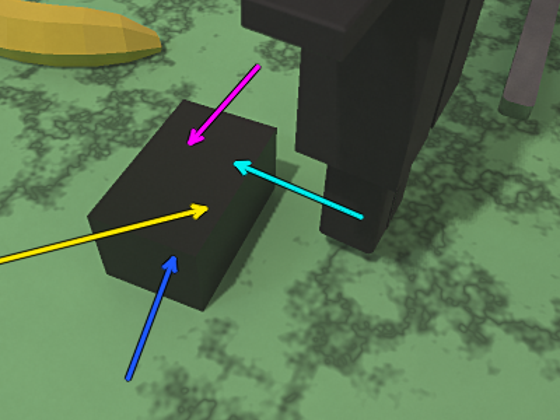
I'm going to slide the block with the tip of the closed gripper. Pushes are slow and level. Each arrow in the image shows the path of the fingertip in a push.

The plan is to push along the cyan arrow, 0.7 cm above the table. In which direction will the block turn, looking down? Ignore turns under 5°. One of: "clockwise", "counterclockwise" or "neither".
counterclockwise
